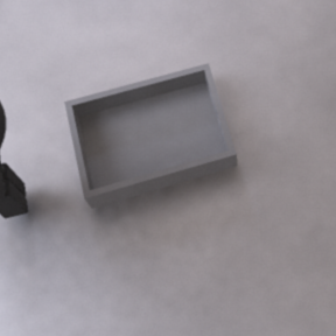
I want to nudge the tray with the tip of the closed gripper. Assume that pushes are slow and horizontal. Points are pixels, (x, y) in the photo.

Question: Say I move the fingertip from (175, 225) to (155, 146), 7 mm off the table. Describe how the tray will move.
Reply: It slides along with almost no turn.
